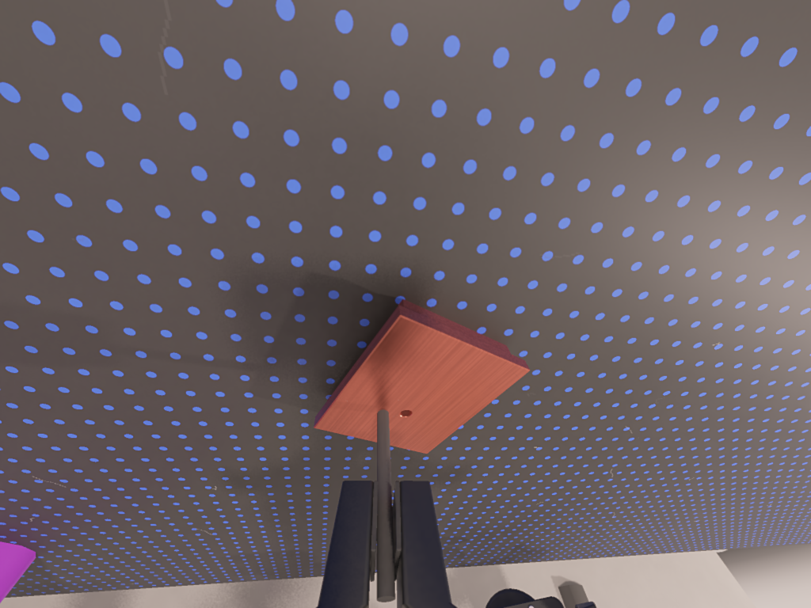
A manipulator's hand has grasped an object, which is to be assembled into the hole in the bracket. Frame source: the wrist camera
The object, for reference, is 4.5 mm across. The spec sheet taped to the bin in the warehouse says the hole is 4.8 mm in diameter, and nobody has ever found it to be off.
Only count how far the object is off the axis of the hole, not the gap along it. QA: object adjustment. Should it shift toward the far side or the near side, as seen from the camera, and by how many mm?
Far side, 4.1 mm
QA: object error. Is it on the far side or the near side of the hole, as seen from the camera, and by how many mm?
Near side, 4.1 mm
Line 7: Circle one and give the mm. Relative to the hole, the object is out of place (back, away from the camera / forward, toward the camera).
Forward, toward the camera, 4.1 mm
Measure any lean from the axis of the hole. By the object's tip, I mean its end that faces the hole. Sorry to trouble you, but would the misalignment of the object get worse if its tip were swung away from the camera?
Yes
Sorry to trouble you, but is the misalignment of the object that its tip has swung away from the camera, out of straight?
Yes
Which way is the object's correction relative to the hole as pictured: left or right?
Right
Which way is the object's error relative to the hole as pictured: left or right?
Left
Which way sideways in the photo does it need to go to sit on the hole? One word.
right
